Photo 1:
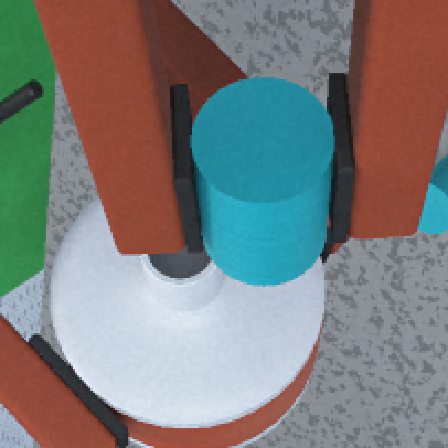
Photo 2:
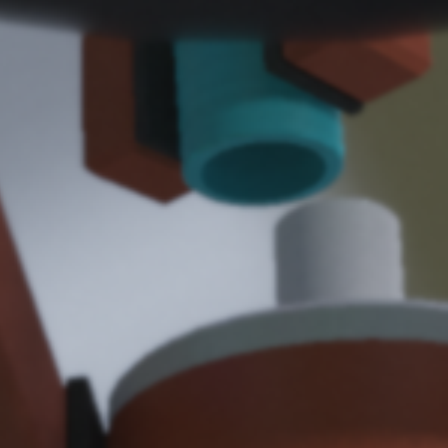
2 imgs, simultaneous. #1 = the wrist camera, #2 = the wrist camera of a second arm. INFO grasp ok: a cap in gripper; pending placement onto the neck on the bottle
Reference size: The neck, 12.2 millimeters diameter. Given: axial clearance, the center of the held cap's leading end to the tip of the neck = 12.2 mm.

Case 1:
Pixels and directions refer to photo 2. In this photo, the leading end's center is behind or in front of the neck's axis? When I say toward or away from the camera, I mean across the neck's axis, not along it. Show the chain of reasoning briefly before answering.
Photo 2: leading end at (263, 172), neck at (335, 228)
Photo 1: leading end at (264, 229), neck at (180, 246)
Let g be the gap along the axis, d the offset away from photo 2's camera, and s the offset to the right in photo 2
s ≈ -7.0 mm
In photo 2 it looks 6.1 mm out along the axis: 0.88 g - 0.47 d - 0.01 s = 6.1
In photo 1 it looks 11.6 mm across the axis (right is positive): 0.59 d - 0.81 s = 11.6
Solving: g = 12.2 mm, d = 10.1 mm
So: behind
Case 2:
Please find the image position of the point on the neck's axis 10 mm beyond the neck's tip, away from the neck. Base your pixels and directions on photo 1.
(176, 221)
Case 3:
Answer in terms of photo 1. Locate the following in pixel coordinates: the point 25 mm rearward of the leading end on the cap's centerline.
(262, 139)
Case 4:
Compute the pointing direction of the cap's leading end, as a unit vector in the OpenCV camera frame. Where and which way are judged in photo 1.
[0.05, 0.39, 0.92]
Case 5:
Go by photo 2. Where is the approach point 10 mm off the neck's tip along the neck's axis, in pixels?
(331, 135)
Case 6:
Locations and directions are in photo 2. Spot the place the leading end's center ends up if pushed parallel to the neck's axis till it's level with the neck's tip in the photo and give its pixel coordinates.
(267, 279)
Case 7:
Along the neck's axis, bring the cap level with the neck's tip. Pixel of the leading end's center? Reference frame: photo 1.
(263, 260)
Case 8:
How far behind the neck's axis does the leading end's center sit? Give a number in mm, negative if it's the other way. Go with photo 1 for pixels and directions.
-3.0
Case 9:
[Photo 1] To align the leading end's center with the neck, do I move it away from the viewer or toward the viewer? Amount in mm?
away, 3.0 mm
